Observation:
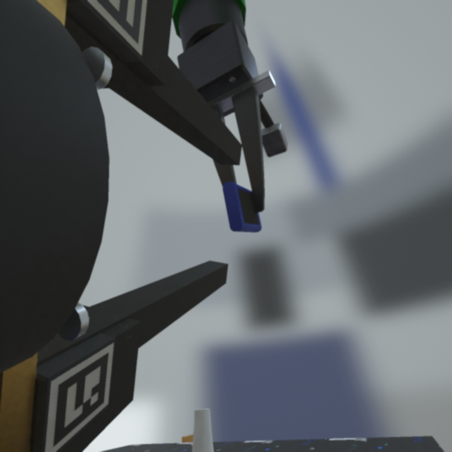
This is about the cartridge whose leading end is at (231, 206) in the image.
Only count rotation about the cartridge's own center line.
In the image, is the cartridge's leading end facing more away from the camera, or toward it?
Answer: Toward
